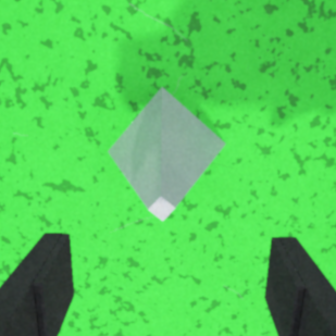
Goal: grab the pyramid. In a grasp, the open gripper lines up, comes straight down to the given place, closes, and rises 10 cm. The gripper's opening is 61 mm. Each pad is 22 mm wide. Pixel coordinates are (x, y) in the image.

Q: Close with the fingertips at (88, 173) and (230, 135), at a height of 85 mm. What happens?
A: It slips out as the fingers close.
